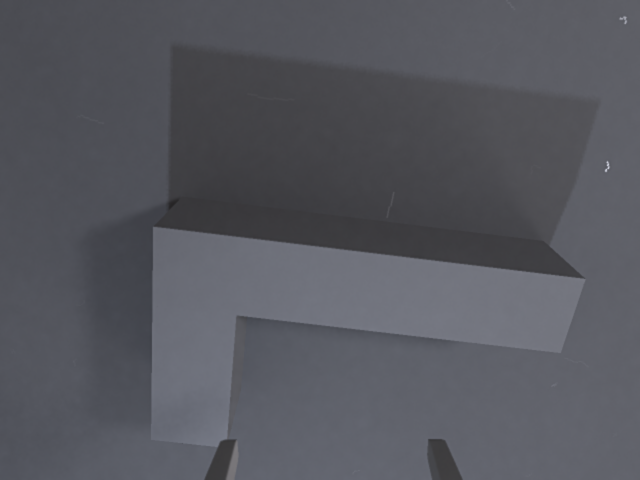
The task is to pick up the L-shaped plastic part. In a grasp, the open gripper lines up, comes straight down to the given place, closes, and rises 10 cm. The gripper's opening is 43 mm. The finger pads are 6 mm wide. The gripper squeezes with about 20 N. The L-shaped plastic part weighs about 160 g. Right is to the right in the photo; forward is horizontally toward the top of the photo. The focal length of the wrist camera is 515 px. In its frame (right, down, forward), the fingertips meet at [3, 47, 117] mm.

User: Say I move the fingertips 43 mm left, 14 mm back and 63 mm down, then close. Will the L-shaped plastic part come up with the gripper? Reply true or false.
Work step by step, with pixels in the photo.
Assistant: Open fingertips: [148, 346] and [269, 345]
Their height above the table: 27 mm
Way in: clear.
The fingers overlap it by 7 mm from their tips.
Width at the pads: 27 mm
Once gripped, the pads press on it about 5° from head-on.
Weight: about 160 g
Center of mass: [313, 295], 45 mm horizontally from the middle of where it's gripped
The pads can hold that.
Answer: true

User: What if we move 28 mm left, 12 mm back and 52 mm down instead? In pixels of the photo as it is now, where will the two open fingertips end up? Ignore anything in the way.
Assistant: [182, 359] and [311, 358]

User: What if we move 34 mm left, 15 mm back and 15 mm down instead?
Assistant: [122, 451] and [283, 451]

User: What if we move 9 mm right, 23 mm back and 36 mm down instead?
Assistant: [288, 421] and [428, 420]

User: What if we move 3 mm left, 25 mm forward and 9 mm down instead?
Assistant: [222, 330] and [413, 328]
